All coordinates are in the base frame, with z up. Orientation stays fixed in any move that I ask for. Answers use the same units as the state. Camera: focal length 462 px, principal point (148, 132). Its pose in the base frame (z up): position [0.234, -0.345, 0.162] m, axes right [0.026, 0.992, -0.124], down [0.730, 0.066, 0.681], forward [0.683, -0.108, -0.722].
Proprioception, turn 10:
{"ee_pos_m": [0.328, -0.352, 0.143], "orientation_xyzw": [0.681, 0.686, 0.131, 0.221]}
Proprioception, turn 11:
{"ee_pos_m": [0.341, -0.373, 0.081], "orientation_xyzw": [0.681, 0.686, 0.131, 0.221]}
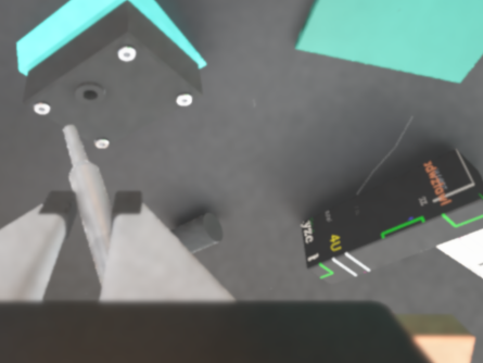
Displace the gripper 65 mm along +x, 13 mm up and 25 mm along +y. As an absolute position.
[0.406, -0.348, 0.094]

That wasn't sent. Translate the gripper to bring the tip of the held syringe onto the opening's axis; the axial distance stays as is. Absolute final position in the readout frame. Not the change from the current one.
[0.355, -0.370, 0.078]
